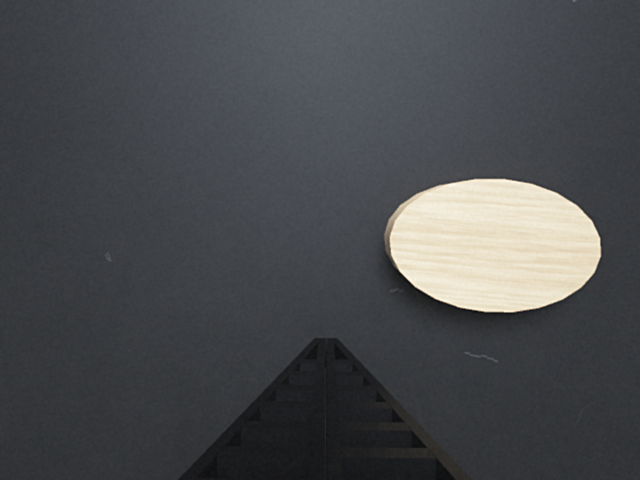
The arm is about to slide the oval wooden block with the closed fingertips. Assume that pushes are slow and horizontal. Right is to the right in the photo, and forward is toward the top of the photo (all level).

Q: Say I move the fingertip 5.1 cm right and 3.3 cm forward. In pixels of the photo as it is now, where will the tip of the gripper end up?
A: (444, 272)

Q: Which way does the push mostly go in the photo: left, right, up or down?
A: right

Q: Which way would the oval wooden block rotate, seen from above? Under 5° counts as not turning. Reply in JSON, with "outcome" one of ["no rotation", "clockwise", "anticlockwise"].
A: {"outcome": "no rotation"}
